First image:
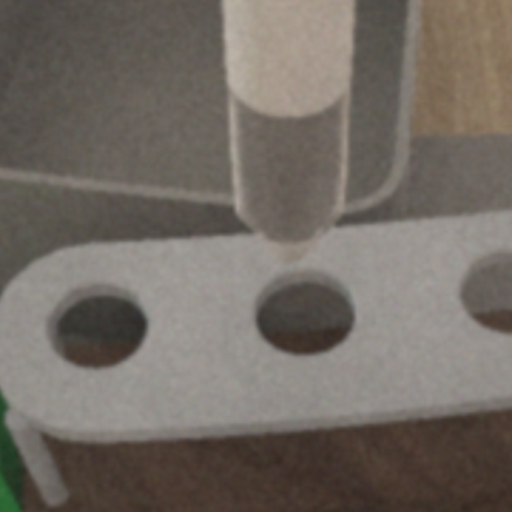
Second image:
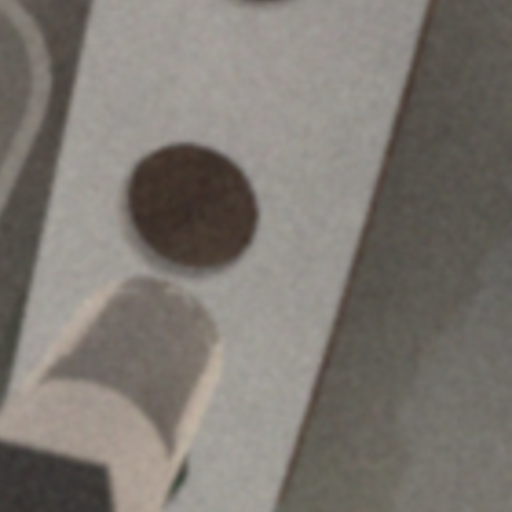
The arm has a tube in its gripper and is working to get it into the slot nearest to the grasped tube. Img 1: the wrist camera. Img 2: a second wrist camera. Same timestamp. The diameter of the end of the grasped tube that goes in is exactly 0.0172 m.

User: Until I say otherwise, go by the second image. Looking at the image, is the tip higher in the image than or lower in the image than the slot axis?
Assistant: lower
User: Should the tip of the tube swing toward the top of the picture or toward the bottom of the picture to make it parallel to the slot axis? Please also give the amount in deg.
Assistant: up, 2°
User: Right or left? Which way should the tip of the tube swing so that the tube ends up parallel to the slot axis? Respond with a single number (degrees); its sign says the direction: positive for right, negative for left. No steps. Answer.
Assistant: +1
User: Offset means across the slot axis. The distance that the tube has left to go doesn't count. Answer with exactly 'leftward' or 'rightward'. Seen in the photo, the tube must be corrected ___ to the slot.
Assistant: leftward
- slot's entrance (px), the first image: [305, 311]
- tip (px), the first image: [289, 253]
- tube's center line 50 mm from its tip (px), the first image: [289, 49]
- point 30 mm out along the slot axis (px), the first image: [301, 218]
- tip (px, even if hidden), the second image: [173, 304]
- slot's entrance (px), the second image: [188, 212]
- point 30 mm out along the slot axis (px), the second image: [137, 288]
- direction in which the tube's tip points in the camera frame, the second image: [0.31, -0.40, 0.86]
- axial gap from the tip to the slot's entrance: 26 mm
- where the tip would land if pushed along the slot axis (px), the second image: [213, 237]
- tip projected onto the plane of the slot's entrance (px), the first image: [294, 330]
